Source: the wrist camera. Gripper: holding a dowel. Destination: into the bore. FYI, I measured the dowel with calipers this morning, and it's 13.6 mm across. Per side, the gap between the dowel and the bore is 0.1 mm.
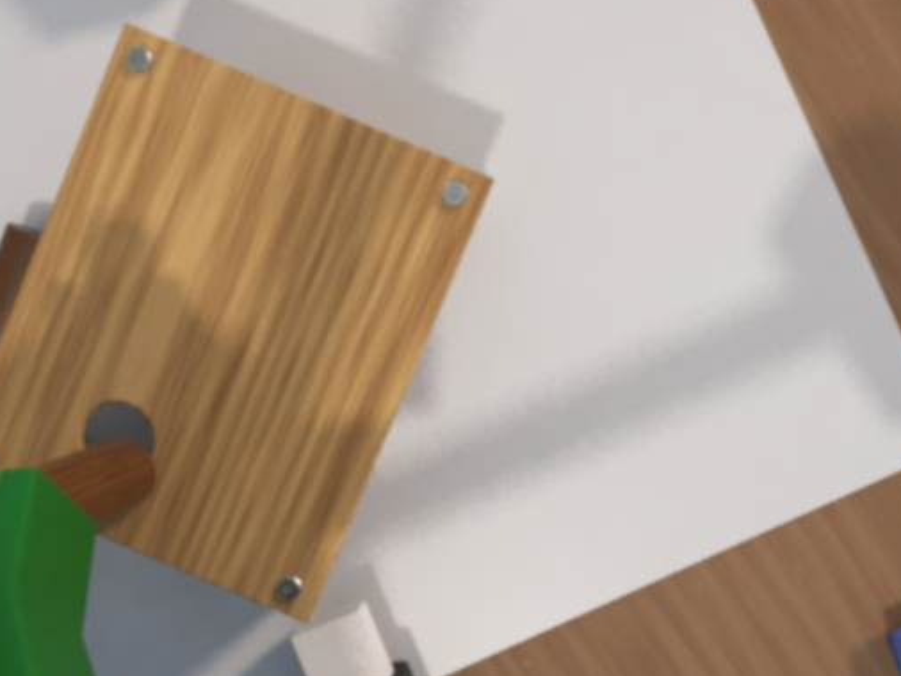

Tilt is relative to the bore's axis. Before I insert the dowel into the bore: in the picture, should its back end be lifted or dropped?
Lifted
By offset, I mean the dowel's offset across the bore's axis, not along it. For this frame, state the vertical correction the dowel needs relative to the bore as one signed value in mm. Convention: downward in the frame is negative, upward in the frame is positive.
+6.4 mm
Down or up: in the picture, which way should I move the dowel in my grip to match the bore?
up
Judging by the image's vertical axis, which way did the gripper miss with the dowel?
Down
